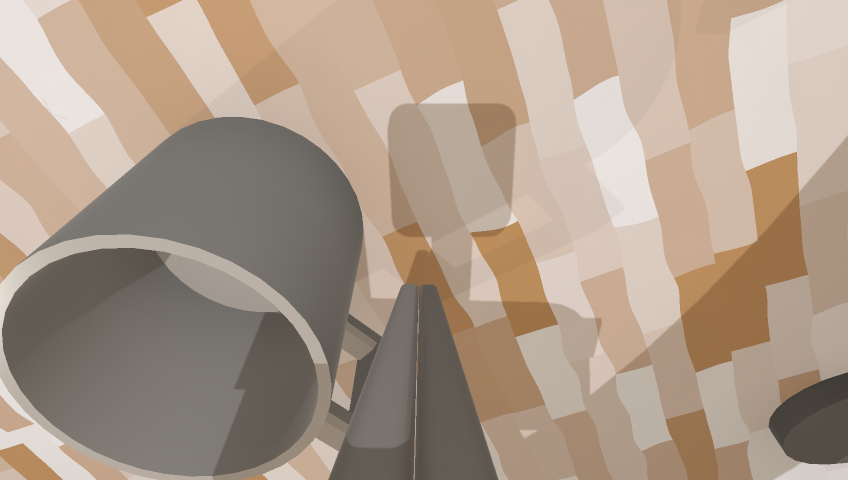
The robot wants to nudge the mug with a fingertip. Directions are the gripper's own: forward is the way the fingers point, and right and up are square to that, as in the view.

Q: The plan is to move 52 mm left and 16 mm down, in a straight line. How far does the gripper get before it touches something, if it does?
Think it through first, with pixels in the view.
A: Path of the gripper's tip: (418, 299) to (229, 340)
Height above the table: 72 mm to 72 mm
After 19 mm, a finger hits the mug at (320, 353).
Answer: About 19 mm

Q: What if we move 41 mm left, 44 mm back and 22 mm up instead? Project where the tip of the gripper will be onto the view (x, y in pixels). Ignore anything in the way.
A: (183, 341)

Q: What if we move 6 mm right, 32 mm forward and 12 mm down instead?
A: (438, 271)

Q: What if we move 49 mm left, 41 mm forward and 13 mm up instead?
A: (267, 185)
